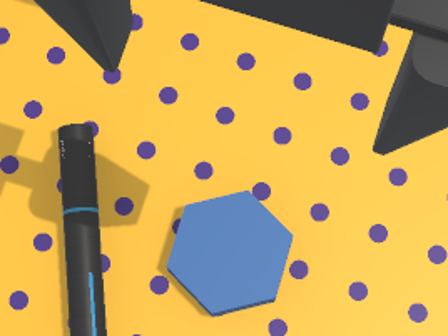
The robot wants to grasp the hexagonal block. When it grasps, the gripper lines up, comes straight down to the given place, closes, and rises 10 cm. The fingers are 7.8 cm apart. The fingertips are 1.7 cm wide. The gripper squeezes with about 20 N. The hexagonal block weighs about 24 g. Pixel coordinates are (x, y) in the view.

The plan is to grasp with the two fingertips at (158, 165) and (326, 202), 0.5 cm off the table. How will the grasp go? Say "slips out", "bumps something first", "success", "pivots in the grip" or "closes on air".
slips out
